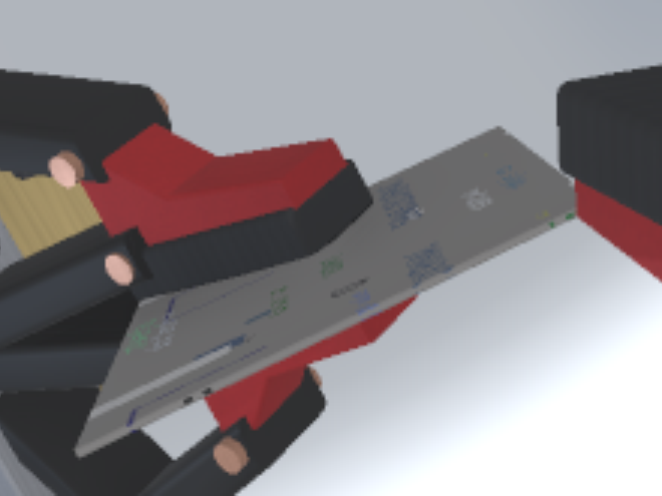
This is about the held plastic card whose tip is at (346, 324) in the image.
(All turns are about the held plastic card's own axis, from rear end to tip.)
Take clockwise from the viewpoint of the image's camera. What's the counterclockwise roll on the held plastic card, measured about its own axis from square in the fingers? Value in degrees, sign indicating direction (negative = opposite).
-5
